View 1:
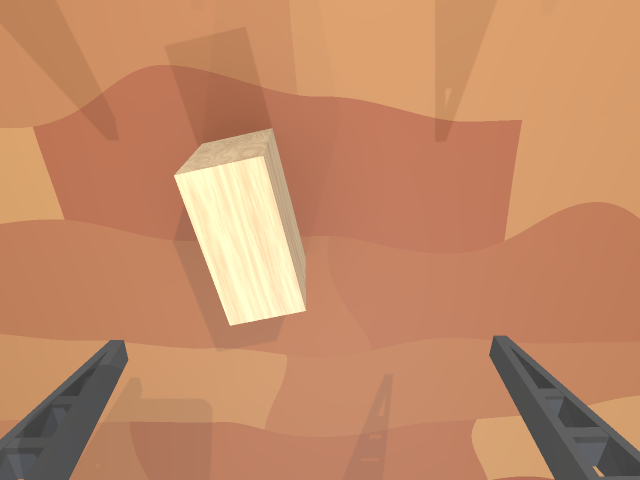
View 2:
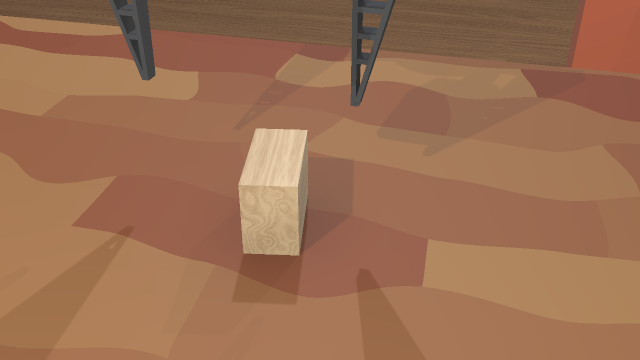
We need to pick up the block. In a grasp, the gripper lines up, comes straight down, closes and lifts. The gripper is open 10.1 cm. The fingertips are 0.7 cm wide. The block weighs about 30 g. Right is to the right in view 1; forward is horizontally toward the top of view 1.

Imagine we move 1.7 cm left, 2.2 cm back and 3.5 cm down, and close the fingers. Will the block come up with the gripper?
No

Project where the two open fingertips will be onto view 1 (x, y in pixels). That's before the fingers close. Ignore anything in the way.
[125, 333] and [398, 330]

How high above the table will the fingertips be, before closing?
2.3 cm

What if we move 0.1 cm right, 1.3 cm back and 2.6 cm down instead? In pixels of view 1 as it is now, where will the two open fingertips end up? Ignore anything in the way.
[166, 329] and [459, 326]

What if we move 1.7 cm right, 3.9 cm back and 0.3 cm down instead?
[208, 440] and [520, 434]

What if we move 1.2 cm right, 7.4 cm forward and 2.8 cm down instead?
[158, 50] and [543, 54]
